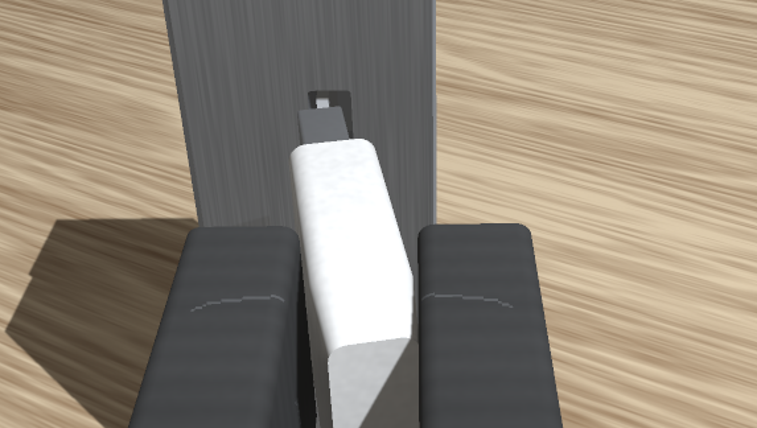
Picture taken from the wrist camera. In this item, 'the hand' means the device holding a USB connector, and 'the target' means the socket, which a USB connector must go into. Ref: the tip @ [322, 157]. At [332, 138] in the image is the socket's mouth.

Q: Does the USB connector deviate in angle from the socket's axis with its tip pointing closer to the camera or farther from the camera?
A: Farther
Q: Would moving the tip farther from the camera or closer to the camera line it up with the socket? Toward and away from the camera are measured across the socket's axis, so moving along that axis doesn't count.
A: Farther
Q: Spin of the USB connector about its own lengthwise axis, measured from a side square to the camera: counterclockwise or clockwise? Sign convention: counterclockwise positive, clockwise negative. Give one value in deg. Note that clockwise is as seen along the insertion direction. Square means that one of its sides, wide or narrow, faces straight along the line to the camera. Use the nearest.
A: -6.2
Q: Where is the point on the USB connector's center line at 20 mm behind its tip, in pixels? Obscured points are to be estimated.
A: [347, 276]
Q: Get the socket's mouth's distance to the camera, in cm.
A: 11.4 cm
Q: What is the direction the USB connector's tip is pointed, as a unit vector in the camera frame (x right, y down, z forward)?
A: [-0.17, -0.52, 0.84]
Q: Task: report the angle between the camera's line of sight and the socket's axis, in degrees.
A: 31.5
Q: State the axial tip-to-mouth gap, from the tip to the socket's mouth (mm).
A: 10.1
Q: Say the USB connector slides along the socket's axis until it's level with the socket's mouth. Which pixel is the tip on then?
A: [329, 109]
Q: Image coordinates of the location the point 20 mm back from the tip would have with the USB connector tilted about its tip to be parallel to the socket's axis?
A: [305, 281]
